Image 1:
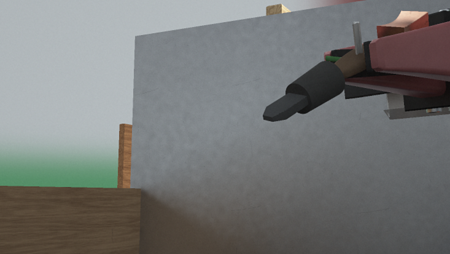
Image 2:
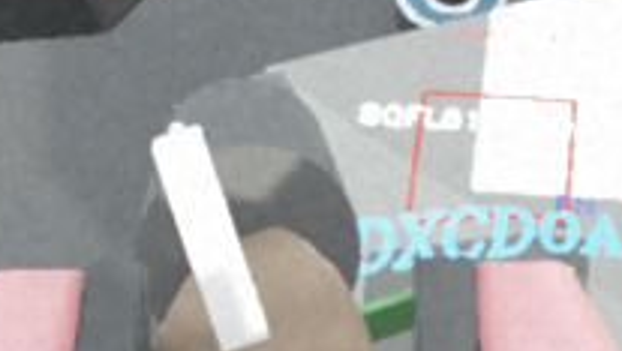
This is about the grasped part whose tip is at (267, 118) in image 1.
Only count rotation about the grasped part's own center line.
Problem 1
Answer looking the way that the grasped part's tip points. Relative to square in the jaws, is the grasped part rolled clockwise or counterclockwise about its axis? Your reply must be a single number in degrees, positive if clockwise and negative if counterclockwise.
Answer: -17
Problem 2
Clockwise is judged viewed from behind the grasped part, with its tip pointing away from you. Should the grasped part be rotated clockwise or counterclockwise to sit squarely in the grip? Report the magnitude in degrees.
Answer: Clockwise, 17°
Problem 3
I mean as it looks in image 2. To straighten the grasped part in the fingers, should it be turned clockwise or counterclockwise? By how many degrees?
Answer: Clockwise, 17°
